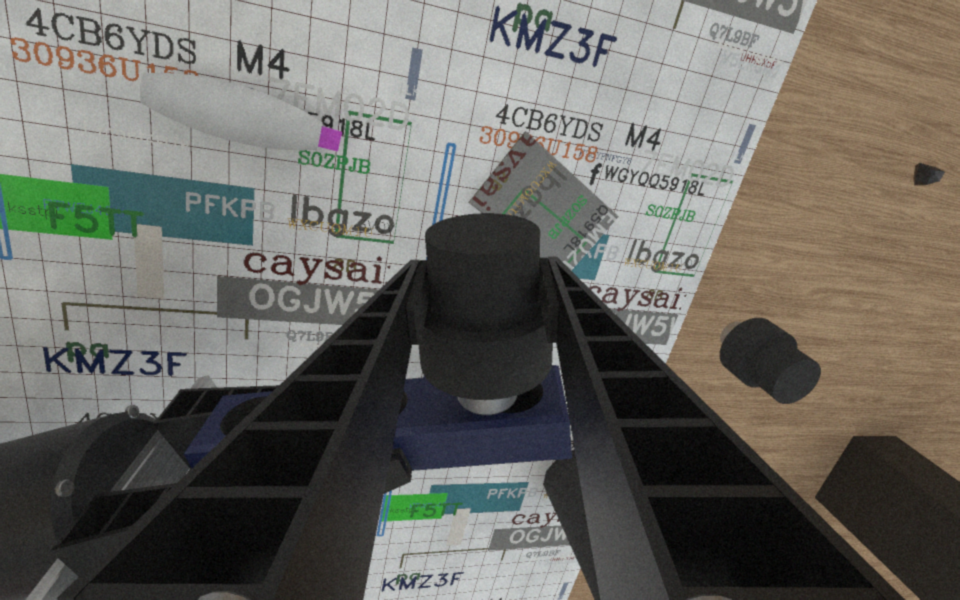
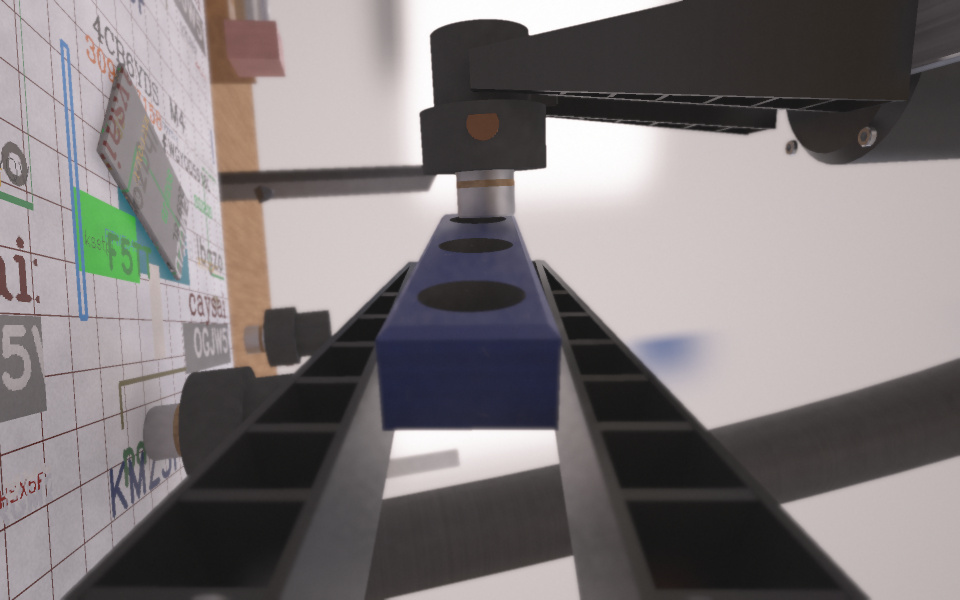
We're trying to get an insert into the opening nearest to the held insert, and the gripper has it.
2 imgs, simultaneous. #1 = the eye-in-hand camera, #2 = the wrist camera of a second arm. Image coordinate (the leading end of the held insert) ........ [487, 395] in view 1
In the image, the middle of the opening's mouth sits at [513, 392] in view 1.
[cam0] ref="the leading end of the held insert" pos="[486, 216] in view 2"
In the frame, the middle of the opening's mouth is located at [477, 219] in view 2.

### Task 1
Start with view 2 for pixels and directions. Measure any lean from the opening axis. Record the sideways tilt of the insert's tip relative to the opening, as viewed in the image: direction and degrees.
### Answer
Right, 2°
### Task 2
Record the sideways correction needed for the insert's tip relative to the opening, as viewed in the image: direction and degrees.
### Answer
Left, 2°
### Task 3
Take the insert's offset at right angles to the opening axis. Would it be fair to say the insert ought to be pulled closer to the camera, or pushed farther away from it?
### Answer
pushed
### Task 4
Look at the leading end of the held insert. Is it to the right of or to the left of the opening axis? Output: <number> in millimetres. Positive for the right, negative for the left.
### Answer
+2.8
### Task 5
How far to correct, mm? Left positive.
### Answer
2.8 mm
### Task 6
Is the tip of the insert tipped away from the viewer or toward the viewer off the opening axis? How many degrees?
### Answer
6 degrees toward
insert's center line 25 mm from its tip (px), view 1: [484, 323]
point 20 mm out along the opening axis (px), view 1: [506, 337]
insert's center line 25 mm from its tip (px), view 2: [483, 131]
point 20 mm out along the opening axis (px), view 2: [476, 155]
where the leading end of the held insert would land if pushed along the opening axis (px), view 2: [486, 222]
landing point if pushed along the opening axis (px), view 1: [487, 400]
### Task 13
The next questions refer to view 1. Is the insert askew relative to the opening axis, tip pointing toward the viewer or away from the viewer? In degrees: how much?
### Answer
1 degree toward
